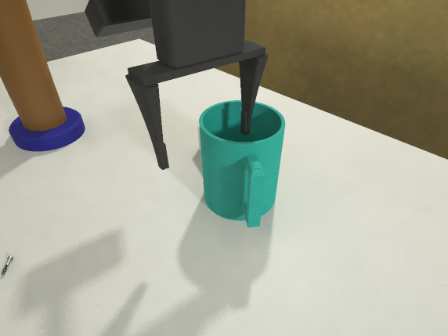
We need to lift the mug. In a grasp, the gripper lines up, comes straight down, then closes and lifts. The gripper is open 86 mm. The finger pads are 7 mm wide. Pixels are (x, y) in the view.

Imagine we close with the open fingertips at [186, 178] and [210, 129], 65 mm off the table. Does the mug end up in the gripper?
No.
